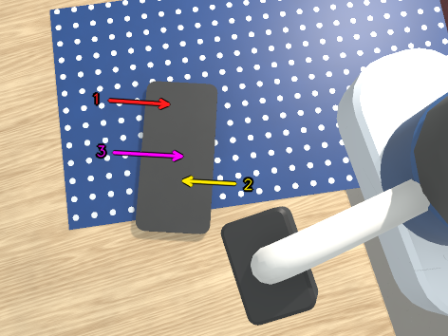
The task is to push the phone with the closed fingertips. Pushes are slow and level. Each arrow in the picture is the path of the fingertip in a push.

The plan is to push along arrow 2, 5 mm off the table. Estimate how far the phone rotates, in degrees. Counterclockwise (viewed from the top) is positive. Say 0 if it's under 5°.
-20
